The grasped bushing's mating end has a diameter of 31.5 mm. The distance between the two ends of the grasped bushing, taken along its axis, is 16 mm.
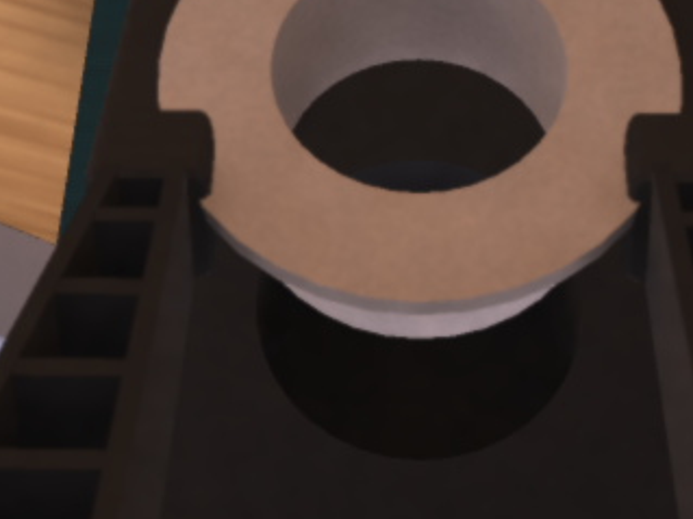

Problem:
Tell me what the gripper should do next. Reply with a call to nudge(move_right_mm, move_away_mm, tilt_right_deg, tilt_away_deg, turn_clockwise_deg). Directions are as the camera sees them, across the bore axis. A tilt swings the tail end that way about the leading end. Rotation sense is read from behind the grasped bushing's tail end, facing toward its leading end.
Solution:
nudge(0.0, 0.0, 0, 0, 0)

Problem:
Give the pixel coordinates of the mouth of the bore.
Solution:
(418, 300)

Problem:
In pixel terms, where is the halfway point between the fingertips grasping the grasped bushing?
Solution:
(418, 30)

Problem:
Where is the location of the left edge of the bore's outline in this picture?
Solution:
(256, 298)

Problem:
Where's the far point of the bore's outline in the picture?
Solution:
(418, 160)

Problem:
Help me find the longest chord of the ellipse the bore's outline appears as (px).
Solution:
325

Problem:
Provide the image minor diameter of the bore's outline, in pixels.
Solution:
297

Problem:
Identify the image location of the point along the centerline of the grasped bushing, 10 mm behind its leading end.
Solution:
(418, 107)

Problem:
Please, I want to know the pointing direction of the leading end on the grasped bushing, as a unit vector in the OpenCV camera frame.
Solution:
[0.03, 0.70, 0.71]

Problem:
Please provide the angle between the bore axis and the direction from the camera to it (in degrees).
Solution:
28

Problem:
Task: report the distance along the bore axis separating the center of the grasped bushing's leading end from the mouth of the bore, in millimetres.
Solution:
23

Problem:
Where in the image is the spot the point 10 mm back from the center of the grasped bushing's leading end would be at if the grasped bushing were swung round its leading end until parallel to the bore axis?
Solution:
(418, 107)

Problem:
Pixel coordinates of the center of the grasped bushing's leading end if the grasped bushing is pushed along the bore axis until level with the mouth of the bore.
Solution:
(418, 300)
